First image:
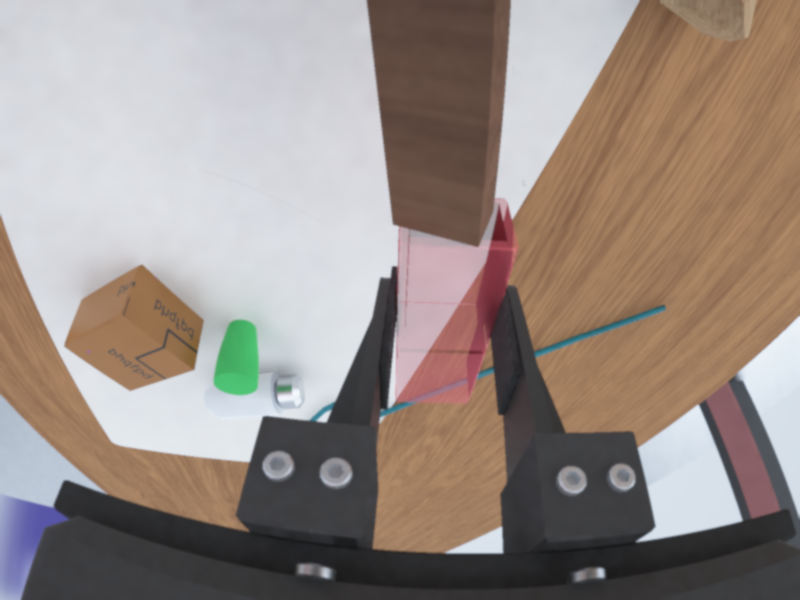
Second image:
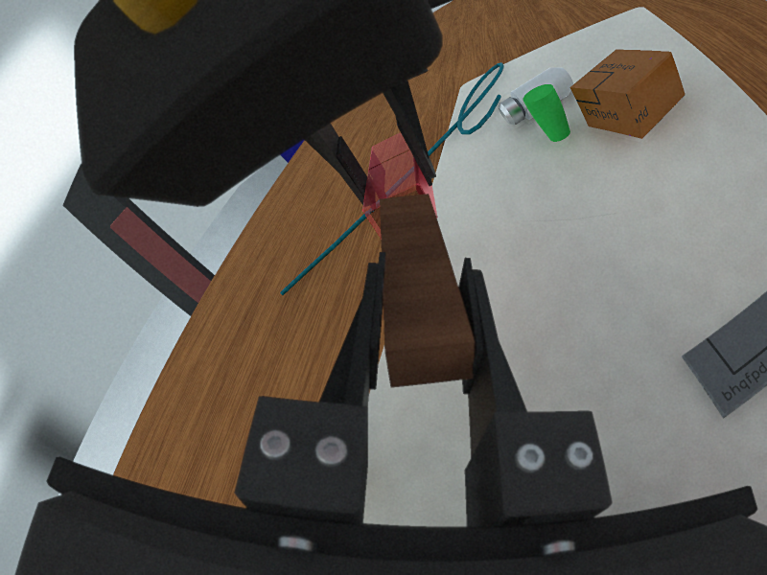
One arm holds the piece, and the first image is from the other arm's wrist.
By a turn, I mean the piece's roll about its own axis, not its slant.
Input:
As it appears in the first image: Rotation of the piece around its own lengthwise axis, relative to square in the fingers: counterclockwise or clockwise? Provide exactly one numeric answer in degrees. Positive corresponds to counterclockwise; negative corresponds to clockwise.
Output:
9.2
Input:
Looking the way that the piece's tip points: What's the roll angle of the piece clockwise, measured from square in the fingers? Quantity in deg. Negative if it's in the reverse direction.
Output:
-9.2
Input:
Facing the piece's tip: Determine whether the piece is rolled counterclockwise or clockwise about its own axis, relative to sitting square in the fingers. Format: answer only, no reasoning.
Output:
Clockwise
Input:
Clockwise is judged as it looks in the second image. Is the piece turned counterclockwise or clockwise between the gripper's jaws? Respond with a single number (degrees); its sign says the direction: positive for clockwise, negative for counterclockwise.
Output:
-9.2
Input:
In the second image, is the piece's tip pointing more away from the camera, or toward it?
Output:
Away
